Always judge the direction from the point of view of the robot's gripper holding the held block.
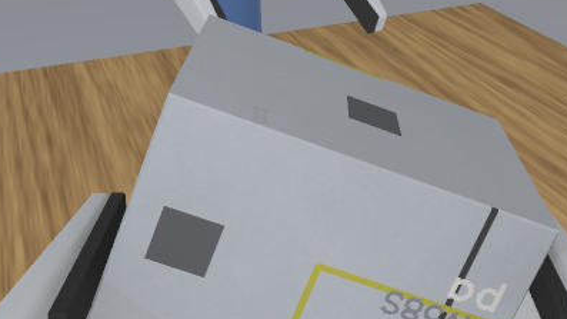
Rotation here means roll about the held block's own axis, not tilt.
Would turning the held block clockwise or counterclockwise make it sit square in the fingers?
counterclockwise
